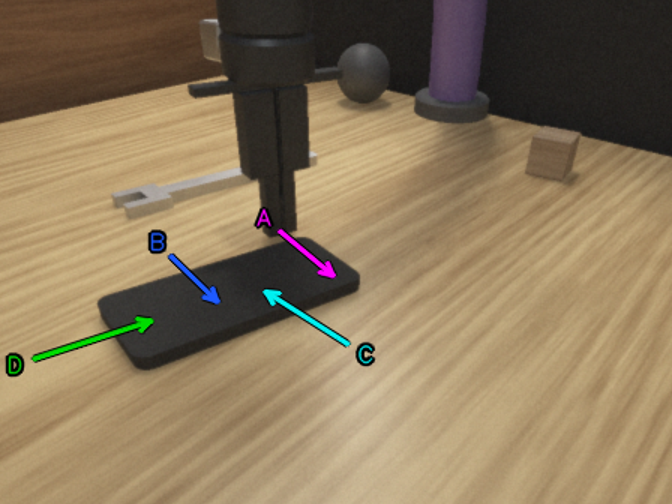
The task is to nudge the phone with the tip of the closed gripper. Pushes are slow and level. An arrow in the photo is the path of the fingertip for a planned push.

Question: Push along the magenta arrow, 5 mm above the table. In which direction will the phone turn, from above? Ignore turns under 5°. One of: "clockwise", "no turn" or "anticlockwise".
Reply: clockwise
